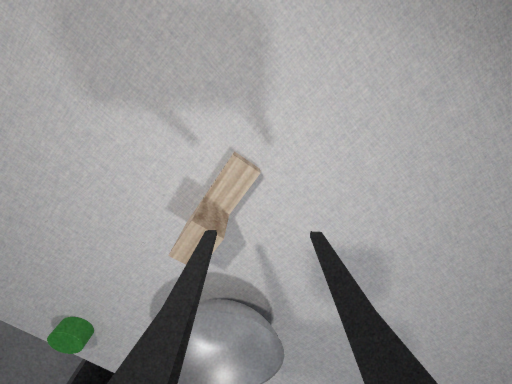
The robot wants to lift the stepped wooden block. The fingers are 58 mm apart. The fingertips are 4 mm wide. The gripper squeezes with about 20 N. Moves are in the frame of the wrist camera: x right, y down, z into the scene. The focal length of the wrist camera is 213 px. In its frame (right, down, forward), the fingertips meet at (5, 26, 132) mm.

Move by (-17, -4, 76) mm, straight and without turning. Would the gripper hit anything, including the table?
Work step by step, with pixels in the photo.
Path of the gripper's tip: (263, 233) to (243, 214)
Height above the table: 98 mm to 27 mm
After 58 mm, a finger hits the stepped wooden block at (202, 226).
Answer: Yes

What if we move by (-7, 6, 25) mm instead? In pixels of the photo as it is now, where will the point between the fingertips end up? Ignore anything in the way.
(252, 234)

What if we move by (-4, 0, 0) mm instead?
(257, 233)

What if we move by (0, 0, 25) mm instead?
(261, 226)

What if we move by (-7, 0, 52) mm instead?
(253, 221)

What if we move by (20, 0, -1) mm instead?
(296, 233)
